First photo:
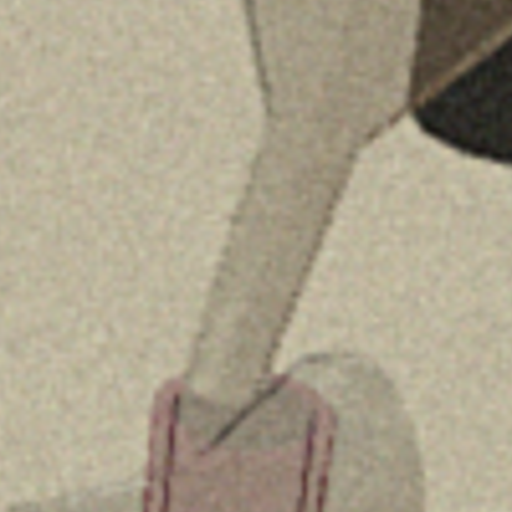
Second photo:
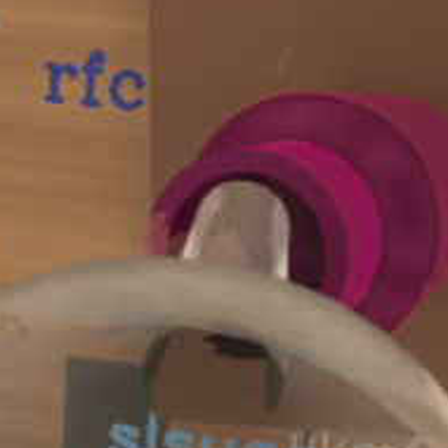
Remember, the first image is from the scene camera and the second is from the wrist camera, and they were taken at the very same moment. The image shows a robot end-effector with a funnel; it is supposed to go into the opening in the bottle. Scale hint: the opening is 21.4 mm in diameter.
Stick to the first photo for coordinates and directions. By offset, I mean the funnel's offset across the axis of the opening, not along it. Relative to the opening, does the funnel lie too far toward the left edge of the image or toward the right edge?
It lies too far toward the left edge.
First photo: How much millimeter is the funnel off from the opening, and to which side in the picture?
4.2 mm to the left
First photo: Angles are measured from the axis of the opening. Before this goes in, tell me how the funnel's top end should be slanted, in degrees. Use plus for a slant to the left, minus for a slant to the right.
+13°
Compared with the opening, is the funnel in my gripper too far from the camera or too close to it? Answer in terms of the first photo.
It's too close to the camera.
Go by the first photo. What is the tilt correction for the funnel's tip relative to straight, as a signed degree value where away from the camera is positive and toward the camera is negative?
+14°
